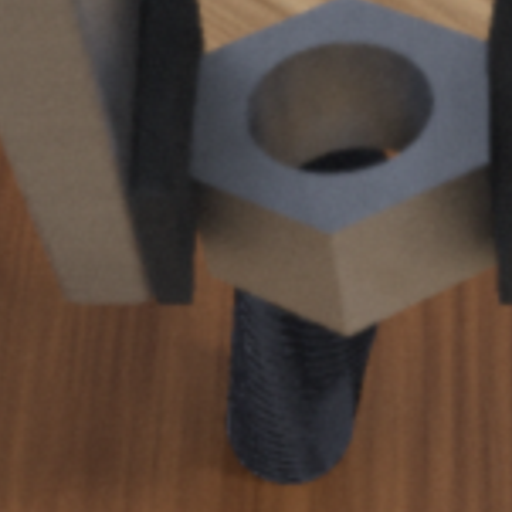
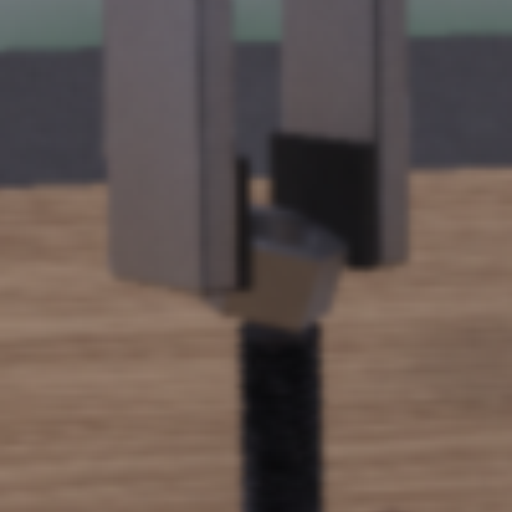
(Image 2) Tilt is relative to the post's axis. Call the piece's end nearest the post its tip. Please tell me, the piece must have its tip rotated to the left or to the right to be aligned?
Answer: To the right.
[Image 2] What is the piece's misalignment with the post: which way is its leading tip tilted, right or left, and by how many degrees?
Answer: Left, 16 degrees
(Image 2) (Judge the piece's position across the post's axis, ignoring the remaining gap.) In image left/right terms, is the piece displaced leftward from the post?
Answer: Yes
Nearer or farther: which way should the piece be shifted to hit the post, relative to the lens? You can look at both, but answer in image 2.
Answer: Nearer
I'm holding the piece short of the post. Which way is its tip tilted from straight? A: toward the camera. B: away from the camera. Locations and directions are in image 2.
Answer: B
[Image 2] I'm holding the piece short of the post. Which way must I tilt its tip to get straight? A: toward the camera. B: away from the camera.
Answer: A
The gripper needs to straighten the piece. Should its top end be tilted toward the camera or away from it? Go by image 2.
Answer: away
